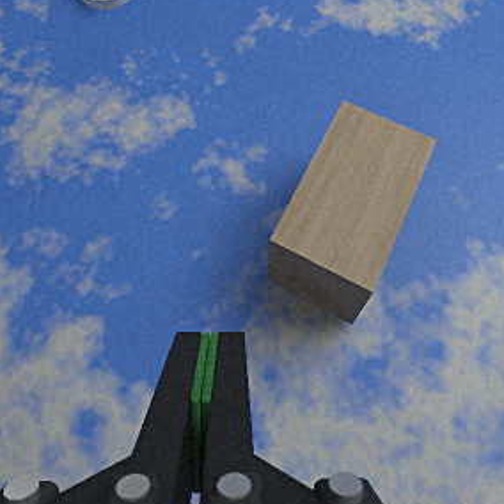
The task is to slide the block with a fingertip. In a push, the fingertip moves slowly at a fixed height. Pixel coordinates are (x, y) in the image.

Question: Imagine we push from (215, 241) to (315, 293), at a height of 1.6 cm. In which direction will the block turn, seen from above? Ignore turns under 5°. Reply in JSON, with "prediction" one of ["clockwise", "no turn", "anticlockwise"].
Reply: {"prediction": "anticlockwise"}

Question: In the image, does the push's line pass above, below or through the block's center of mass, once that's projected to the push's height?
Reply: Below it

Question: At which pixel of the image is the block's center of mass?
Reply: (347, 214)

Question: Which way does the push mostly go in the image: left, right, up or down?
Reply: right
